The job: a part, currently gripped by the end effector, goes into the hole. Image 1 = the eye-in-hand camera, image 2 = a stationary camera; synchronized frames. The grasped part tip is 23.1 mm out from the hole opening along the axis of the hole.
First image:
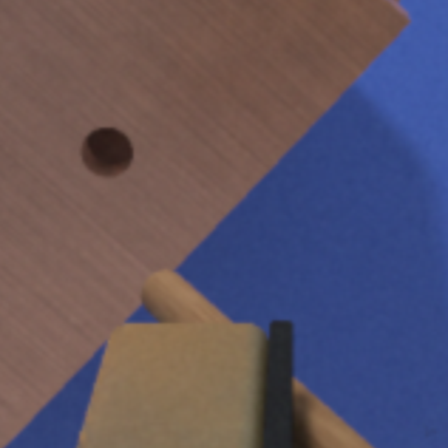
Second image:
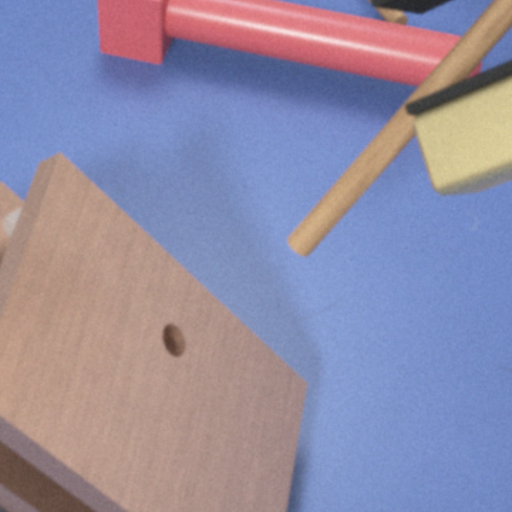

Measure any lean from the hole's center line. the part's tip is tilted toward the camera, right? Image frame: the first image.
no
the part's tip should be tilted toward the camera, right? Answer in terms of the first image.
yes
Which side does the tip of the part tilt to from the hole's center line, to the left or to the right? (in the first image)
Left
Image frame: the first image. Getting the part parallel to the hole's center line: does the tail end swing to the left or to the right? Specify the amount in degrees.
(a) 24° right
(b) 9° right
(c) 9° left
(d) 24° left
d
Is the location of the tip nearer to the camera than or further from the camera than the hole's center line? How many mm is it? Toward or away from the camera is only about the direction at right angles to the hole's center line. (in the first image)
Further, 3.4 mm
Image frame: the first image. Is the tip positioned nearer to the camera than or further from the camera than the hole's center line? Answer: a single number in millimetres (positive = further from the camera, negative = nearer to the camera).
+3.4
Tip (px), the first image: [163, 292]
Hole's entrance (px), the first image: [107, 152]
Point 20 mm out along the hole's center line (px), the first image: [80, 216]
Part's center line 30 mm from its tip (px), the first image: [305, 426]
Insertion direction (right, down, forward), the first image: [0.01, -0.16, 0.99]
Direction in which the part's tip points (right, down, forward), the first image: [-0.42, -0.13, 0.90]
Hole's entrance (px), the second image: [174, 340]
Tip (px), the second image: [298, 246]
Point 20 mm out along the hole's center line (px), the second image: [275, 305]
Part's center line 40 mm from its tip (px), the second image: [472, 48]
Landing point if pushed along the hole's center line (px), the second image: [182, 289]
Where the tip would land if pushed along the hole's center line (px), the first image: [182, 208]
